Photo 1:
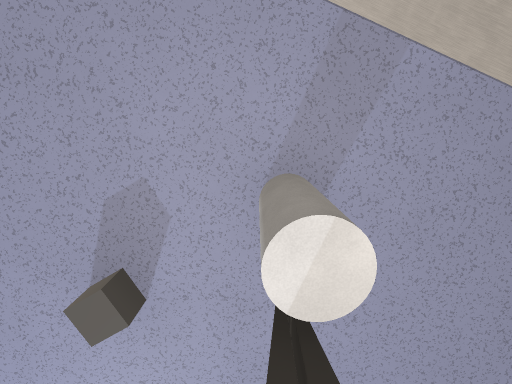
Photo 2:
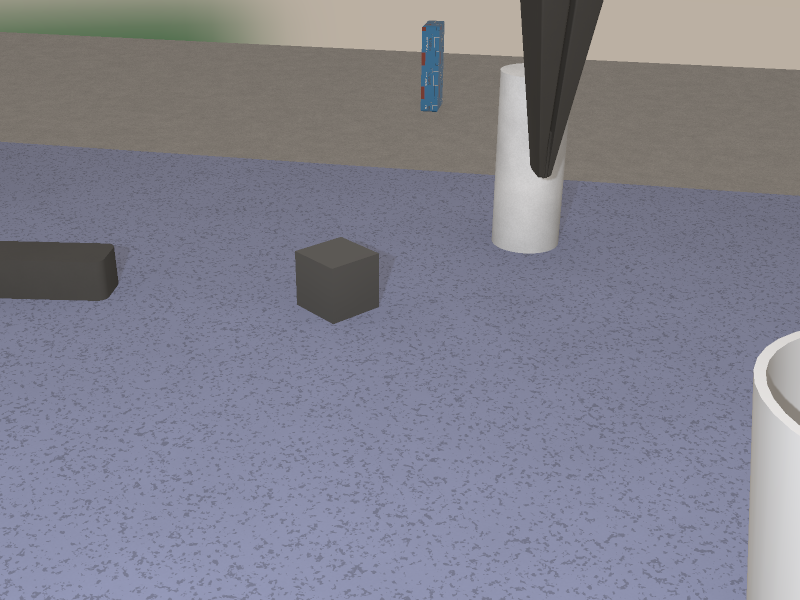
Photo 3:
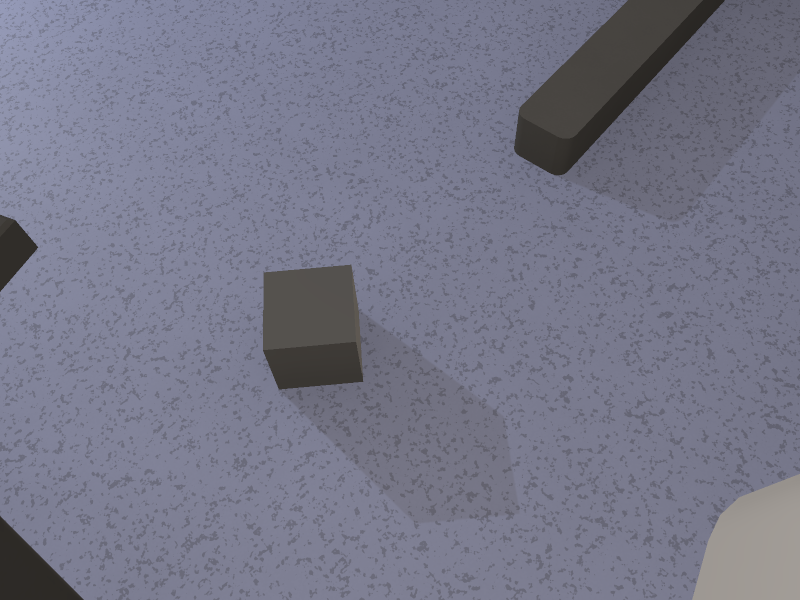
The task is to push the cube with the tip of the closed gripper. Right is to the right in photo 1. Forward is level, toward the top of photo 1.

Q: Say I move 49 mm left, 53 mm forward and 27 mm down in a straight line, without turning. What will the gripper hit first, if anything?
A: The cylinder
